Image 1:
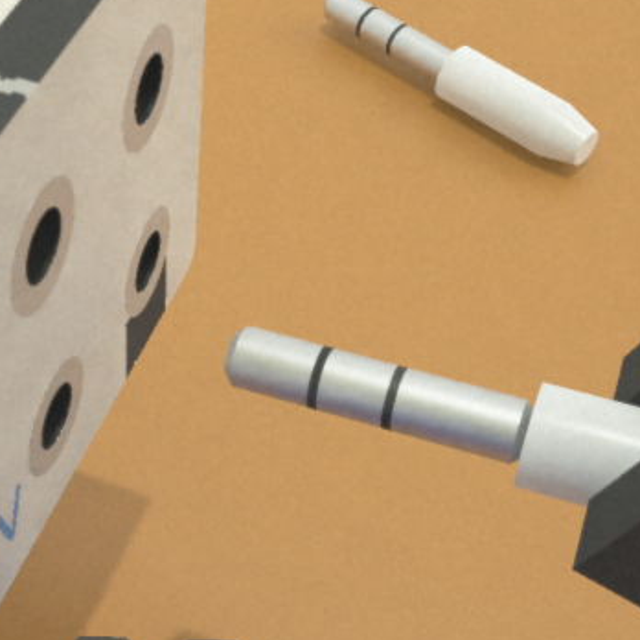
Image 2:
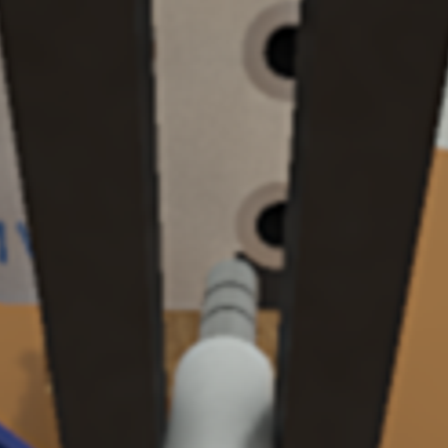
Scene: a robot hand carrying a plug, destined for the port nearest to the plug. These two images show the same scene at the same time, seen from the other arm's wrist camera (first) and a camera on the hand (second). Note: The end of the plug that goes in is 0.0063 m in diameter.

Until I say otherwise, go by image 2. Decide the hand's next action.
Tilt the plug's back end 4.4 degrees farther from the camera, pivoting on its tip. Shift the plug 6 mm right and 2 mm closer to the camera. Then guide it straight in.
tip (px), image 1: (232, 353)
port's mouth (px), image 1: (147, 261)
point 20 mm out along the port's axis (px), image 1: (330, 317)
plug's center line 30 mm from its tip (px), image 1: (528, 434)
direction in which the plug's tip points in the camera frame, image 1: [-0.92, -0.26, 0.31]
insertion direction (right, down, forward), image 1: [-0.92, -0.30, 0.24]
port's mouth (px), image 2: (280, 225)
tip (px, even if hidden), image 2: (231, 281)
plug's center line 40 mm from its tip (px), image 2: (221, 426)
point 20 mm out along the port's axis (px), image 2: (284, 290)
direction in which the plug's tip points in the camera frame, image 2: [0.06, -0.49, 0.87]
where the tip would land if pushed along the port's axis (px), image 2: (232, 243)
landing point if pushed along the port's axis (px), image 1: (124, 319)
